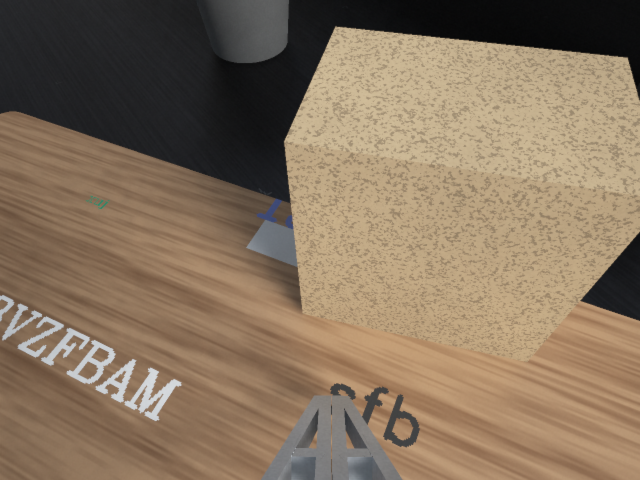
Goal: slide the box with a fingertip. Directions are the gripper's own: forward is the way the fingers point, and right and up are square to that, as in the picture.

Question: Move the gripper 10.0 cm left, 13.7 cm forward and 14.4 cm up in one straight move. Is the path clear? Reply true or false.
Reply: true
